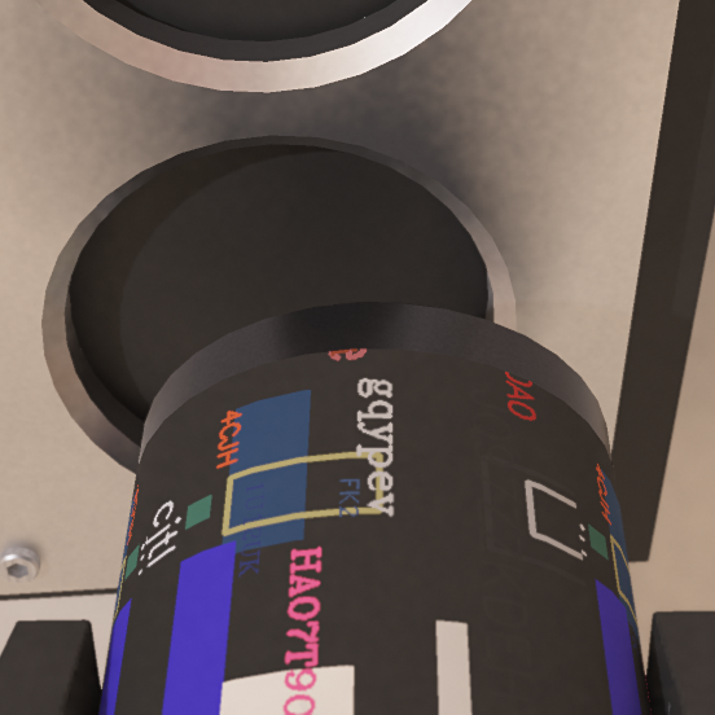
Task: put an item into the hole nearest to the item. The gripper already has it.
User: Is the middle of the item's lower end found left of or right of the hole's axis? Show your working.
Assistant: Leading end at (375, 443), hole at (283, 344)
Gap along the axis ≈ 15.7 mm
Pushed straight in, it lands at (364, 340)
Its miss has a component of 81.2 px right
Scale that way ≈ 9.67 px/mm
Offset = 81.2 / 9.67 = 8.4 mm
Answer: Right
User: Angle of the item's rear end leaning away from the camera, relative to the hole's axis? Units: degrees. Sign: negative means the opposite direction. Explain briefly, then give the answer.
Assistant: If it were straight, the item would be seen about 43° from end-on
It's seen about 53° from end-on
Its rear end leans 53 - 43 = 10° farther from the camera, so its leading end points closer to the camera
Answer: 10
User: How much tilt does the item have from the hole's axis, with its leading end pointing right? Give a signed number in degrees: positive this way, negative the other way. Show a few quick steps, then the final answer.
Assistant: Leading end at (375, 443)
20 mm back along its center line: (375, 636)
If it were straight, that would be at (394, 610)
The difference has a component of 20.4 px left
At about 12.17 px/mm, that's 20.4 / 12.17 = 1.7 mm
Its rear end leans asin(1.7 / 20) = 5° that way, so its leading end points right
Answer: 5
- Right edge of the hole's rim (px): (496, 329)
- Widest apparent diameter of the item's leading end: 414 px
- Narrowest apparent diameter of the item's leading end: 252 px
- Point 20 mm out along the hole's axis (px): (287, 480)
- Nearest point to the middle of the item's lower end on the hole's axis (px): (286, 448)
